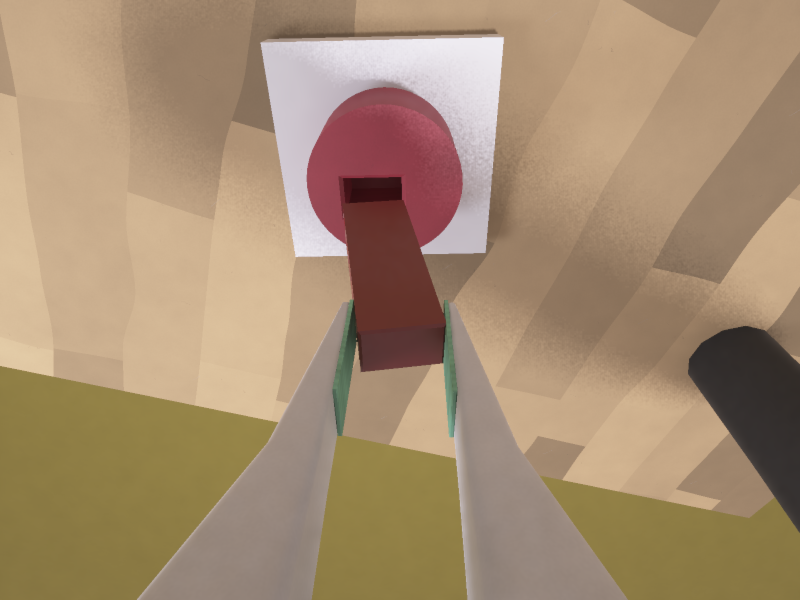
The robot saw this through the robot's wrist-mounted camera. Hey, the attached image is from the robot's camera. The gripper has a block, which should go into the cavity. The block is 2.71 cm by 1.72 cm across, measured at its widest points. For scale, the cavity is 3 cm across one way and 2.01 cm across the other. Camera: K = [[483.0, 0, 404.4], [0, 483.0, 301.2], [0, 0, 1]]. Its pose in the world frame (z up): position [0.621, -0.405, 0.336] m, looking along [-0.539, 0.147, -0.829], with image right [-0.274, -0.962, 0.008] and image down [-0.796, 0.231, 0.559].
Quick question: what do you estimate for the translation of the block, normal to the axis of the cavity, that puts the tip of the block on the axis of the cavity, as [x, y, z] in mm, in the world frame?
[-3.4, 3.1, 0.0]
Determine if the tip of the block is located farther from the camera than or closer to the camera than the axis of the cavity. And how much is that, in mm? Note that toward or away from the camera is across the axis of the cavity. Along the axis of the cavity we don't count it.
4.4 mm closer
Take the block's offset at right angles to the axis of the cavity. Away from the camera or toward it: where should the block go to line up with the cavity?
Away from it
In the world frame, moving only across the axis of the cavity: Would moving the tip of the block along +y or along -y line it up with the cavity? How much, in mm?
3.1 mm +y
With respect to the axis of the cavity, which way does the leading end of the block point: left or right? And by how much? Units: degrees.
9 degrees left
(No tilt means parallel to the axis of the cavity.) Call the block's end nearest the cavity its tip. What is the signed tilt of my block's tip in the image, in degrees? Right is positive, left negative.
-9°
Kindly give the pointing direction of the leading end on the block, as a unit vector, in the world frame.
[0.09, 0.12, -0.99]
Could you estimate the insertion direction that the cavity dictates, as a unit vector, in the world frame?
[0.00, 0.00, -1.00]
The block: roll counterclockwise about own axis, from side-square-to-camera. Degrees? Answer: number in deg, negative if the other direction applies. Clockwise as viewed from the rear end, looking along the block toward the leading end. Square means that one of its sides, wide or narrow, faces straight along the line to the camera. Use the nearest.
-9
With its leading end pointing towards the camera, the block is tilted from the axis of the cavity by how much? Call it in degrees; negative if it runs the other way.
2
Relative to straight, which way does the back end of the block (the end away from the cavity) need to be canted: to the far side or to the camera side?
Camera side
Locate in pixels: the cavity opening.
(373, 197)
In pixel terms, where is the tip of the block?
(373, 218)
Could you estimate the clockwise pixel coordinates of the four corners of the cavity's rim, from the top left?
(342, 179), (401, 178), (402, 215), (346, 216)
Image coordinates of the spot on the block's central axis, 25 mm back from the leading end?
(379, 246)
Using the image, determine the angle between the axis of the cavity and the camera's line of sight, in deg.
22
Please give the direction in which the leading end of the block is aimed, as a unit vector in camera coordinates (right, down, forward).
[-0.15, -0.60, 0.79]
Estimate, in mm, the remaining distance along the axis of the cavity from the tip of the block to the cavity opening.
35.1 mm
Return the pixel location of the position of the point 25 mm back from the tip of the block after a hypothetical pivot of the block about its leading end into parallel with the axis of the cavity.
(371, 243)
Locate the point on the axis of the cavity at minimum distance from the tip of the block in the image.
(369, 226)
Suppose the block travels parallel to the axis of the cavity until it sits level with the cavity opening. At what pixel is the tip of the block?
(376, 190)
